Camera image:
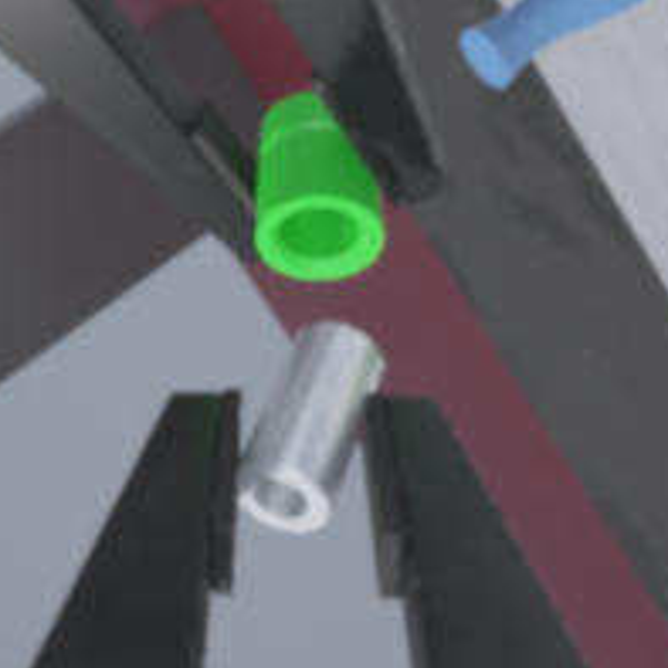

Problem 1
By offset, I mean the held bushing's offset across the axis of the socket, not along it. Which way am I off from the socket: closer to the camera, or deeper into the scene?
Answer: Closer to the camera.
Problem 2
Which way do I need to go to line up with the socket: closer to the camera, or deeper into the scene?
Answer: Deeper into the scene.
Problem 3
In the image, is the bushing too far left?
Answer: No
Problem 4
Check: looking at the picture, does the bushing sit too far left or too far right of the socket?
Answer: Too far right
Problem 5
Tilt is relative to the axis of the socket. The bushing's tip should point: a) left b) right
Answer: a
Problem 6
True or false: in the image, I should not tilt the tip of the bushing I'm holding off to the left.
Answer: False
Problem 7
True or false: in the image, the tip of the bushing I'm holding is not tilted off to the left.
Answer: True
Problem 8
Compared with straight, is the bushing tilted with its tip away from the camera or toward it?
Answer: It's tilted with its tip away from the camera.
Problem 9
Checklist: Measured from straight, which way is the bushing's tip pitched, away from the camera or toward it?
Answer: The tip is pitched 9° away from the camera.
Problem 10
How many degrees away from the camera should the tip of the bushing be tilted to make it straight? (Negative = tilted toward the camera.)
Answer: -9°
